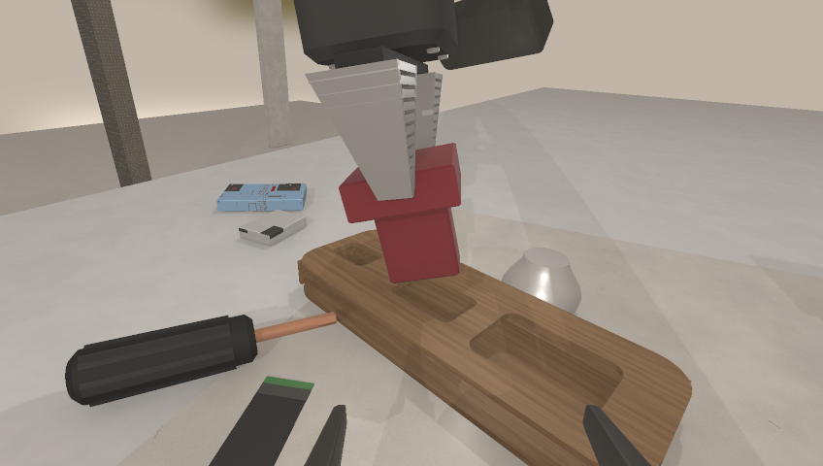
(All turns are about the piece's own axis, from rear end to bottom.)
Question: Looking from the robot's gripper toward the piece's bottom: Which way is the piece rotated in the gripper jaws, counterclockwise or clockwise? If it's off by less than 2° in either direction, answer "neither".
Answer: counterclockwise
